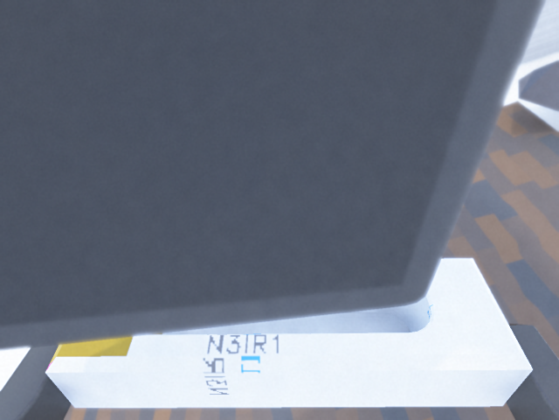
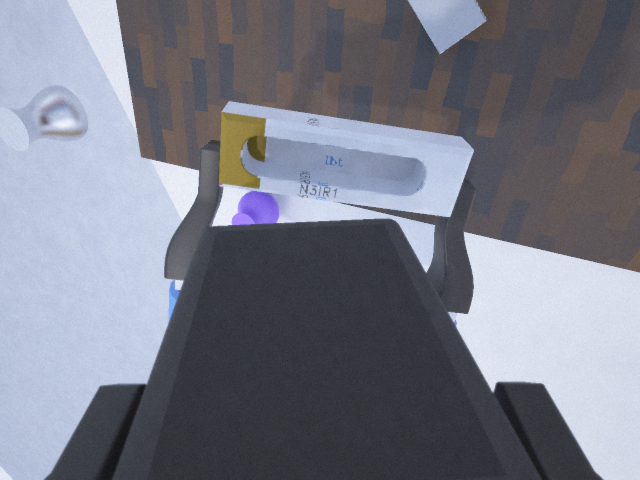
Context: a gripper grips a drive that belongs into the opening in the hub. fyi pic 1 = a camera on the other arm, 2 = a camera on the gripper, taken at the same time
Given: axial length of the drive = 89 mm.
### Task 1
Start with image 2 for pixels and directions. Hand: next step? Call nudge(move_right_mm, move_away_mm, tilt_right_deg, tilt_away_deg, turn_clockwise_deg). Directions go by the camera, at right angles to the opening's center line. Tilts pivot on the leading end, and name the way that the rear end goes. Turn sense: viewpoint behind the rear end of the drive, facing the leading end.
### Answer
nudge(12.0, -14.1, -4, 3, 9)
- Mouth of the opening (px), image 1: (268,300)
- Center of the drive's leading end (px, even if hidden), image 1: (188,291)
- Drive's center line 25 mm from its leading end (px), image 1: (157,96)
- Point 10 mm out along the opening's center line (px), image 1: (266,267)
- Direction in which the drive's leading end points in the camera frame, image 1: [-0.03, 0.80, 0.59]
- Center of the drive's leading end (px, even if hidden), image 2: (301,239)
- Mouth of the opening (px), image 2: (335,167)
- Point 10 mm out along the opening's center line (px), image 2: (336,179)
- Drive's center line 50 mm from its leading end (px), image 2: (311,350)
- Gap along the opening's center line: 23.5 mm
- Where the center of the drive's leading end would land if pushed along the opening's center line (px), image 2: (302,206)
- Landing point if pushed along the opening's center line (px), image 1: (212,380)
